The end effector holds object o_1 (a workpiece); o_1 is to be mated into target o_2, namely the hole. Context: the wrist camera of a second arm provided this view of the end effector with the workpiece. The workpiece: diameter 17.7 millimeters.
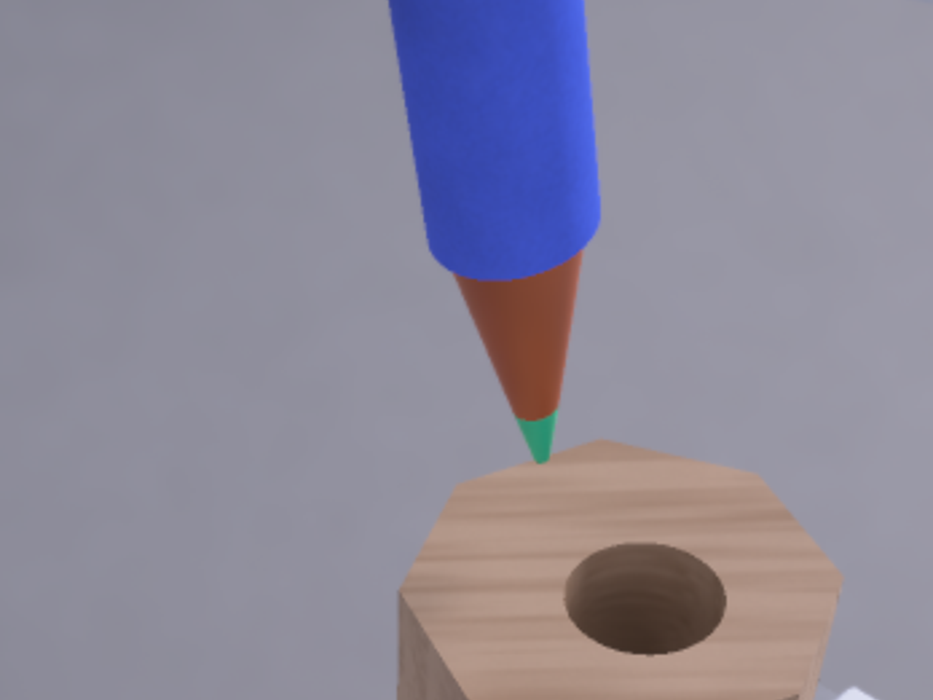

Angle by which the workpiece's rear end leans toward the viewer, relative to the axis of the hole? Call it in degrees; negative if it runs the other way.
3
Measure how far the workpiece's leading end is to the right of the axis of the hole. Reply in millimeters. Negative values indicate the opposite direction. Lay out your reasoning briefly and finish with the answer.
Bottom at (541, 458), hole at (644, 597)
Gap along the axis ≈ 12.0 mm
Pushed straight in, it lands at (535, 535)
Its miss has a component of 115.4 px to the left
Scale that way ≈ 8.67 px/mm
Offset = 115.4 / 8.67 = 13.3 mm
So: -13.3
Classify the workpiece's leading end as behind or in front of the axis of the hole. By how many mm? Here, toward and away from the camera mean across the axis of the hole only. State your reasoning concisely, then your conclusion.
Bottom at (541, 458), hole at (644, 597)
Gap along the axis ≈ 12.0 mm
Pushed straight in, it lands at (535, 535)
Its miss has a component of 53.2 px away from the viewer
Scale that way ≈ 5.95 px/mm
Offset = 53.2 / 5.95 = 8.9 mm
So: Behind, 8.9 mm
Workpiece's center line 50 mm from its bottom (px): (494, 68)
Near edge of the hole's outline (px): (639, 654)
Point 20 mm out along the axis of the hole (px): (663, 463)
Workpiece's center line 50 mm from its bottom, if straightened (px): (576, 51)
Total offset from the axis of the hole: 16.0 mm
